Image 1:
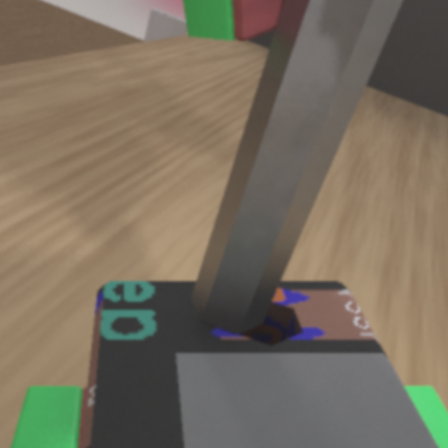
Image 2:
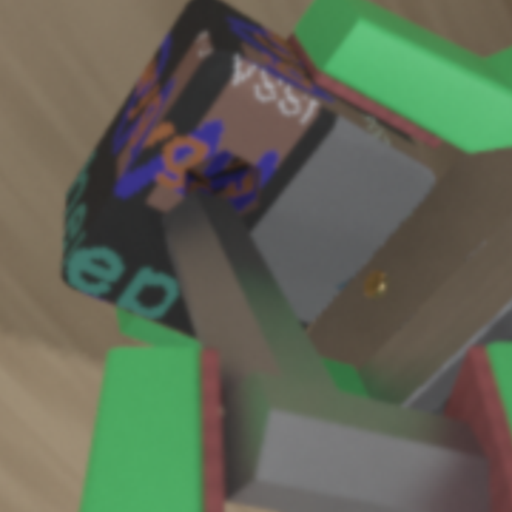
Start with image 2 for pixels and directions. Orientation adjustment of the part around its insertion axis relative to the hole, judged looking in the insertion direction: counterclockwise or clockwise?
clockwise
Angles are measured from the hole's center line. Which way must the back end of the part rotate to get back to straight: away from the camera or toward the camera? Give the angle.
Away from the camera, 10°
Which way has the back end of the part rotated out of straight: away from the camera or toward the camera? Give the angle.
Toward the camera, 10°
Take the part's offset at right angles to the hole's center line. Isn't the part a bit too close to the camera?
No
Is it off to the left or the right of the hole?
left
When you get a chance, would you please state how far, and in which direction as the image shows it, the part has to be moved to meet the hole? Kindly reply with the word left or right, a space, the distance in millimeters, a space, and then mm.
right 3.0 mm
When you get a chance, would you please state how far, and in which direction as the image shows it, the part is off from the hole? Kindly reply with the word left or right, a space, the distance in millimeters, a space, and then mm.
left 3.0 mm
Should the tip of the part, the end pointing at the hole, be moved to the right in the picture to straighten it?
Yes
